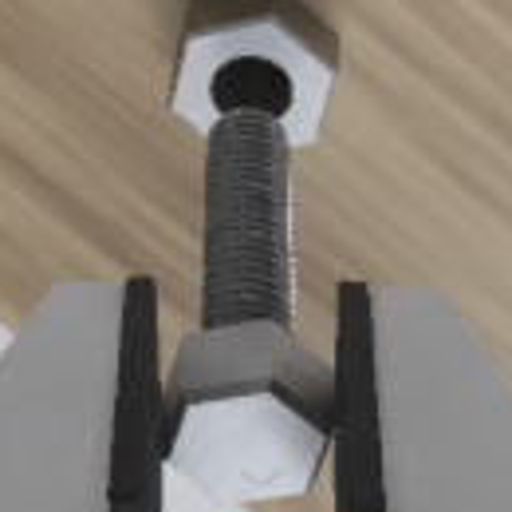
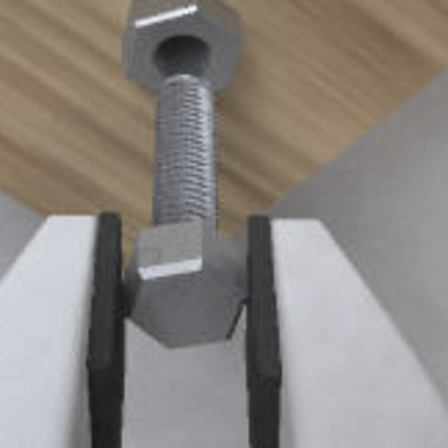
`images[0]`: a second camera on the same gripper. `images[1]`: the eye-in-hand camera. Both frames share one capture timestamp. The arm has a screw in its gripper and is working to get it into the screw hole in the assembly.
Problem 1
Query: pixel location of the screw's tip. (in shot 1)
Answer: [247, 139]
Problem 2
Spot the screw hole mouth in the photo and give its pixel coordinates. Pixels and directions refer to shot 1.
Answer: [251, 91]
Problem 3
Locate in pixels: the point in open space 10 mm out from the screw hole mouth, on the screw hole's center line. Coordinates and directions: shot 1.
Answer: [243, 174]
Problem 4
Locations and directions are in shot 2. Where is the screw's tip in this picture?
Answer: [185, 96]
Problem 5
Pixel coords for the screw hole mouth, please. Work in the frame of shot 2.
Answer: [182, 58]
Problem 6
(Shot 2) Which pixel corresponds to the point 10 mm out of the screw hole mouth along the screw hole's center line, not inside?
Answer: [187, 122]
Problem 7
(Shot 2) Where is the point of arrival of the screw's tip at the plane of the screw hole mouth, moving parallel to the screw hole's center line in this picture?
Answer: [182, 58]
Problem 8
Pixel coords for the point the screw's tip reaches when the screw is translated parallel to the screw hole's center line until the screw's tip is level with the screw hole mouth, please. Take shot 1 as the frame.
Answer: [252, 90]
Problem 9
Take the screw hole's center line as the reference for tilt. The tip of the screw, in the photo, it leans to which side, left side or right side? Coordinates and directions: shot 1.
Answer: left
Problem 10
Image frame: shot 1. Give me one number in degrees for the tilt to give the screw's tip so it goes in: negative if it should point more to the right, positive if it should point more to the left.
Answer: -3.4°
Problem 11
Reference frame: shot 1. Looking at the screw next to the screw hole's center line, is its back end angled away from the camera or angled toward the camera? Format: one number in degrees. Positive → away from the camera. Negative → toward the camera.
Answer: 2.2
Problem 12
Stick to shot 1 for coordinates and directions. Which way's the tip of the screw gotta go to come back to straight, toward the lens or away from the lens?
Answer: Away
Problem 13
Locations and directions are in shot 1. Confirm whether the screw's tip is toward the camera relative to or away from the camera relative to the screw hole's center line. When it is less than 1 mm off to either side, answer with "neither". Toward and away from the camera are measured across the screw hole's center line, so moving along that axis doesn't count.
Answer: neither
